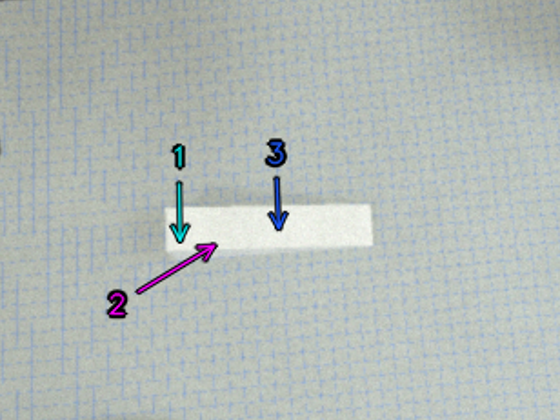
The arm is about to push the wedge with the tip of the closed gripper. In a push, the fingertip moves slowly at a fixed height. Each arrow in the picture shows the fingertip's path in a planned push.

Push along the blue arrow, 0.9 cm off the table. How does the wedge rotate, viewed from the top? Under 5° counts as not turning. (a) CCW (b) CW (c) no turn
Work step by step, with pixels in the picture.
The push goes from (276, 178) to (278, 228).
In the picture, it goes mostly down.
The center of mass is at (247, 231).
The push's line passes right of the center of mass.
Pushing down, right of the center of mass, turns it clockwise.
Answer: b
